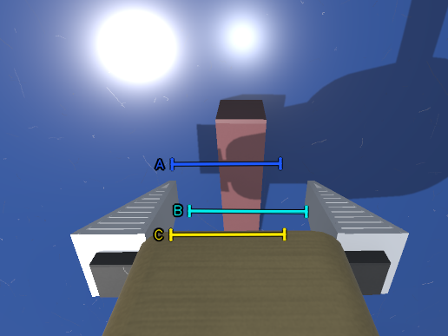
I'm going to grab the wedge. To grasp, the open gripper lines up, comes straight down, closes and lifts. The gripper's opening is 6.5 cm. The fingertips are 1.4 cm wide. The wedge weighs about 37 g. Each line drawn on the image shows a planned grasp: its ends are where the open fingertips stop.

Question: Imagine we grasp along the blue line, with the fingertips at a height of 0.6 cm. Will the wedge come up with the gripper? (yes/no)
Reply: yes
